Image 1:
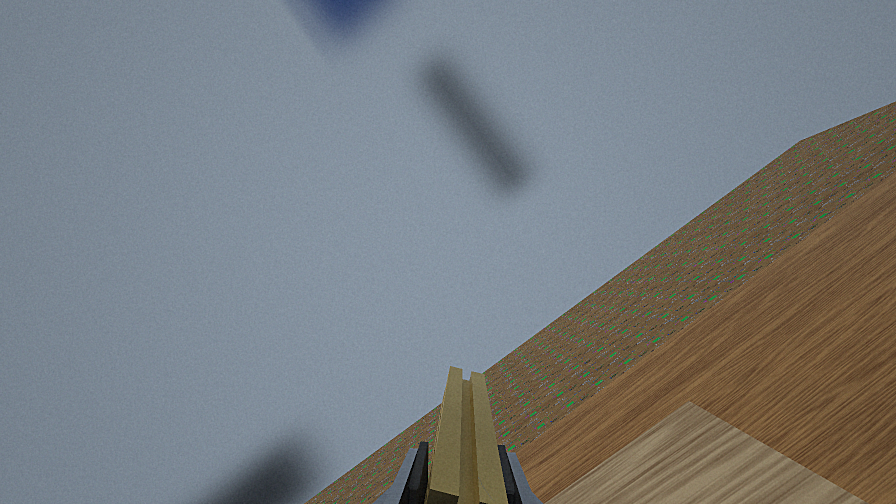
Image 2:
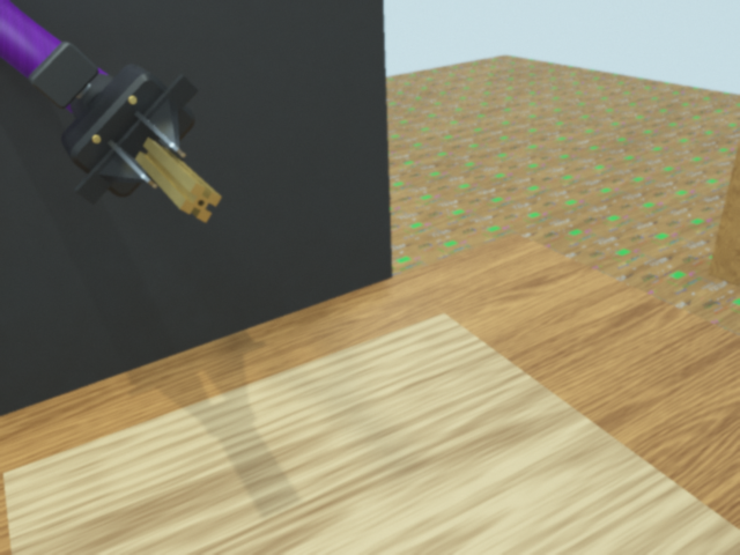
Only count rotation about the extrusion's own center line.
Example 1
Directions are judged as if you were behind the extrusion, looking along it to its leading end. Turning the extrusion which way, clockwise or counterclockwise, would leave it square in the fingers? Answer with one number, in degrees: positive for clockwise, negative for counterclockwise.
-12

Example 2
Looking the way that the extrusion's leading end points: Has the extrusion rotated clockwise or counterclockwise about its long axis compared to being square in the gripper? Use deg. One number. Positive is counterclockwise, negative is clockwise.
-12

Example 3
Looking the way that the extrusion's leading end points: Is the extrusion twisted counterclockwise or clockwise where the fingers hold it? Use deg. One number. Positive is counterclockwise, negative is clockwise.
-12

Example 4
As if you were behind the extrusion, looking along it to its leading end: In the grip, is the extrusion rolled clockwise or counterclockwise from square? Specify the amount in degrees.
12° clockwise
